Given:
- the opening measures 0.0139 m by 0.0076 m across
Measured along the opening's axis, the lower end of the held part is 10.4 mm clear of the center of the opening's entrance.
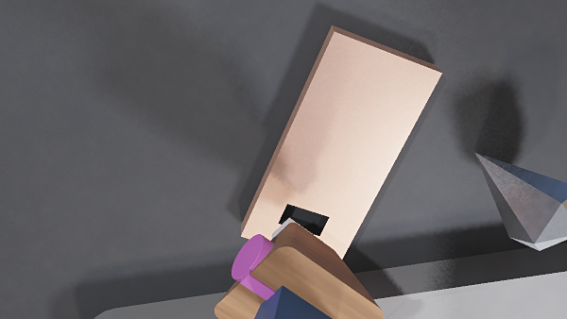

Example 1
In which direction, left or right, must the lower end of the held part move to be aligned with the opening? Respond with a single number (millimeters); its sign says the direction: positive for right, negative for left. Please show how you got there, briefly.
Tip at [298, 237], opening at [303, 220]
Gap along the axis ≈ 10.4 mm
Pushed straight in, it lands at [296, 215]
Its miss has a component of 6.9 px left
Scale that way ≈ 3.29 px/mm
Offset = 6.9 / 3.29 = 2.1 mm
Final answer: 2.1

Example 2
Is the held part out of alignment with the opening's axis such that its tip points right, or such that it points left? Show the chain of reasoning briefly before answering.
Tip at [298, 237]
20 mm back along its center line: [298, 287]
If it were straight, that would be at [303, 285]
The difference has a component of 4.6 px left
At about 3.89 px/mm, that's 4.6 / 3.89 = 1.2 mm
Its tail end leans asin(1.2 / 20) = 3° that way, so its tip points right
Final answer: Right

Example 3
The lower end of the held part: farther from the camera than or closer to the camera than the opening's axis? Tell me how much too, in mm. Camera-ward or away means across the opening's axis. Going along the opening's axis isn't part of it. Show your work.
Tip at [298, 237], opening at [303, 220]
Gap along the axis ≈ 10.4 mm
Pushed straight in, it lands at [296, 215]
Its miss has a component of 5.2 px closer to the camera
Scale that way ≈ 2.74 px/mm
Offset = 5.2 / 2.74 = 1.9 mm
Final answer: 1.9 mm closer

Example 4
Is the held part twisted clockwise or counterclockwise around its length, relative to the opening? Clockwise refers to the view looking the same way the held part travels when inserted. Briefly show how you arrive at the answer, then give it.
Across its tip, its midline runs from [281, 225] to [315, 249]
Matched to the opening, that would run from [277, 230] to [319, 244]
So it's rolled about 19° clockwise
Final answer: Clockwise
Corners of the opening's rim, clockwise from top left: [287, 203], [329, 217], [319, 236], [277, 223]
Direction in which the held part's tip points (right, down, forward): [0.00, -0.41, 0.91]
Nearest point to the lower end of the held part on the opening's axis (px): [306, 241]
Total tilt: 4°
